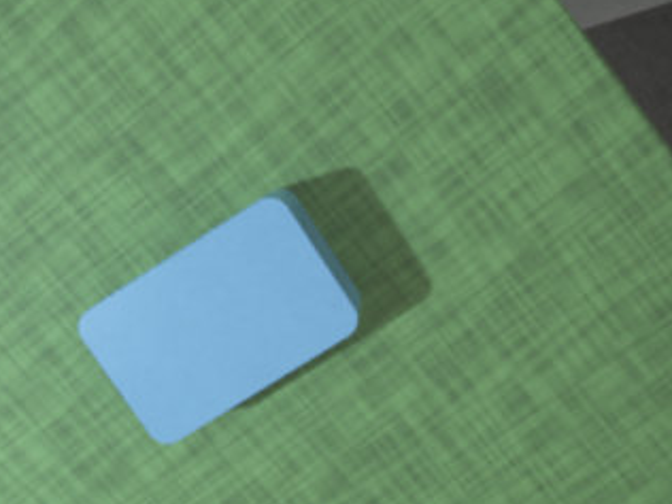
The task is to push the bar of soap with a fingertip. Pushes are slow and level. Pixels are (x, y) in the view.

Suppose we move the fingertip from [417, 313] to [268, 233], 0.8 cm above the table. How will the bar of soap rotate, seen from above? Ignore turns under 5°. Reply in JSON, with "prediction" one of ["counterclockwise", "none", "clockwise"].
{"prediction": "counterclockwise"}
